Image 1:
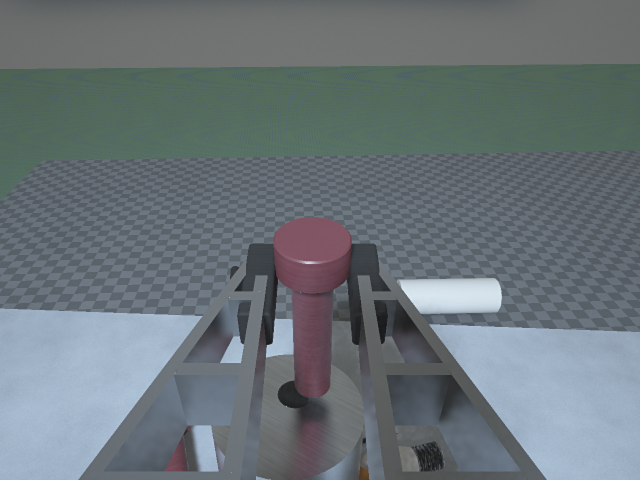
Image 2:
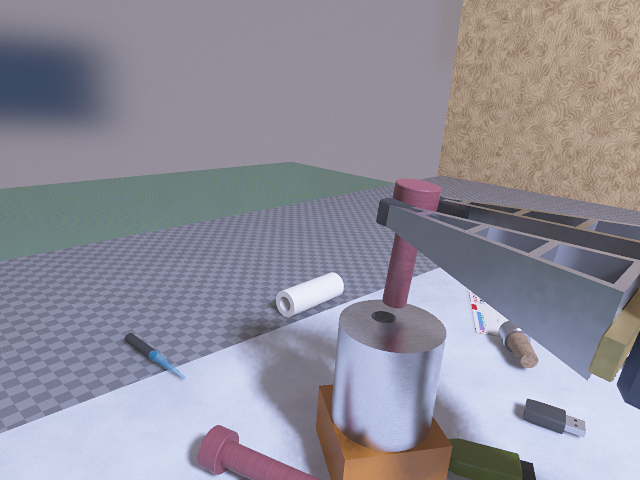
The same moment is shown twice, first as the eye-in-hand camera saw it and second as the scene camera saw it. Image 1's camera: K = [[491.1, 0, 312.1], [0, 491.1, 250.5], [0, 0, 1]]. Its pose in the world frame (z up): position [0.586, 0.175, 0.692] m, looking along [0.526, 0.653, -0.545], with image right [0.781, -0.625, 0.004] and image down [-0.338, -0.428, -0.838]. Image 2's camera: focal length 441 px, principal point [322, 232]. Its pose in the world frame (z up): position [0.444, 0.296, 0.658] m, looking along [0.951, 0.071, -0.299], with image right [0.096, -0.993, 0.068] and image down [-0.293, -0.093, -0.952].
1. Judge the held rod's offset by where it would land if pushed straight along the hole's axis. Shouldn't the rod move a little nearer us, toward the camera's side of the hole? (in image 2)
Yes
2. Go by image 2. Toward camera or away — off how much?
4.8 mm away from the camera.
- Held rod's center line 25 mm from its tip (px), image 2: [402, 260]
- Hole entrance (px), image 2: [383, 316]
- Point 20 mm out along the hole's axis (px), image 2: [387, 282]
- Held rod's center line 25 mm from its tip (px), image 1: [312, 336]
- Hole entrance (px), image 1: [295, 393]
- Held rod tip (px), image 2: [394, 302]
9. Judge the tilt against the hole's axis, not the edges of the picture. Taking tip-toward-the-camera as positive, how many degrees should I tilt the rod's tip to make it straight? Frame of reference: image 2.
3 degrees
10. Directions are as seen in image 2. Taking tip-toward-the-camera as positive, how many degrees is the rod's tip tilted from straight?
-3 degrees
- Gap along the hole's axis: 7.3 mm
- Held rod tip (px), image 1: [312, 383]
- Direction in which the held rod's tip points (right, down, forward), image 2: [-0.12, 0.93, 0.35]
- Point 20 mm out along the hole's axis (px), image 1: [294, 355]
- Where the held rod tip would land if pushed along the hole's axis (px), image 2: [392, 314]
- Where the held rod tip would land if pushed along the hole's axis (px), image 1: [312, 396]
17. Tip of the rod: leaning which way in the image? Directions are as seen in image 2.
Left
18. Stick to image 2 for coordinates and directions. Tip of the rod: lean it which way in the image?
Right
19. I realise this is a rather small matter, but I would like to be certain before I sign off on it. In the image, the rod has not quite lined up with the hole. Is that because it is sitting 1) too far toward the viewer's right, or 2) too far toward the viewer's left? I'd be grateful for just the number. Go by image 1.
1
